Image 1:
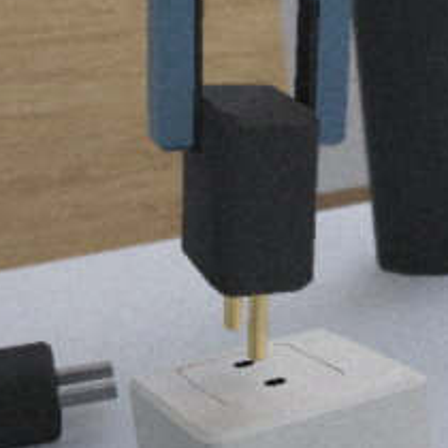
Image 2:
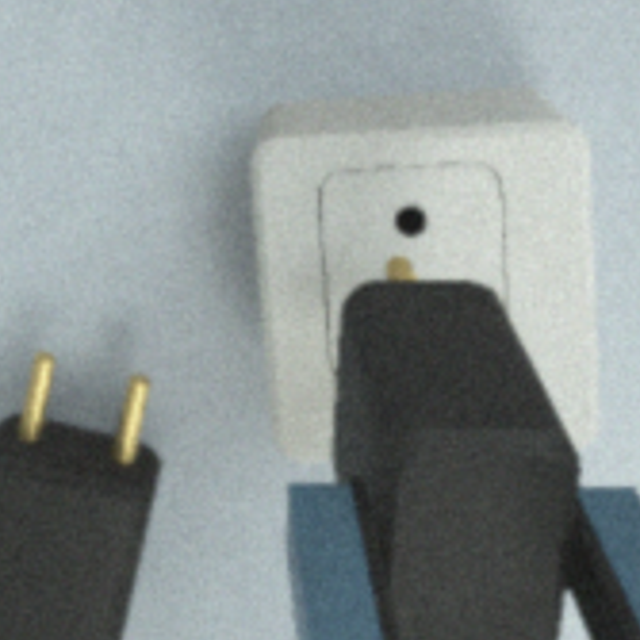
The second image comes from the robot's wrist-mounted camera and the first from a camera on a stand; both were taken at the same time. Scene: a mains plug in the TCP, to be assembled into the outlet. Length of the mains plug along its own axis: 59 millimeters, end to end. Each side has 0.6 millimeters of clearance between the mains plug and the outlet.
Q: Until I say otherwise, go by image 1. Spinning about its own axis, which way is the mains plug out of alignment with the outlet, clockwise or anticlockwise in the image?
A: It's out clockwise.
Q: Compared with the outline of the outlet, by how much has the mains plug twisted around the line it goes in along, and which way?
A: Clockwise, 6.0°.
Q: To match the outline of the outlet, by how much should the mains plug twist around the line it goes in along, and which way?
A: Anticlockwise, 6.0°.
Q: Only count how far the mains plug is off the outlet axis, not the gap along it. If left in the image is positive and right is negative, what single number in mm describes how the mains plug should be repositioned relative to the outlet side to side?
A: -2.5 mm
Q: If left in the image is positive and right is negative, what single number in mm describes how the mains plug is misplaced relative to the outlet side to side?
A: +2.5 mm
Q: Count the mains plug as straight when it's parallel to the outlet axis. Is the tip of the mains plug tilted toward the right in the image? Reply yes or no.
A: no
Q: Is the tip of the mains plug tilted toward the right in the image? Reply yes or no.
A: no
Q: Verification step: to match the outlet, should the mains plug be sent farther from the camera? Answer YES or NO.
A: YES
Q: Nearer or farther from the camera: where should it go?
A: farther
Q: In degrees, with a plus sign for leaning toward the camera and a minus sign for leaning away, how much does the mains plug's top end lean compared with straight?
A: +7.0°
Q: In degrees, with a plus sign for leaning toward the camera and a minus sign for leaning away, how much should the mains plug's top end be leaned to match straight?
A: -7.0°
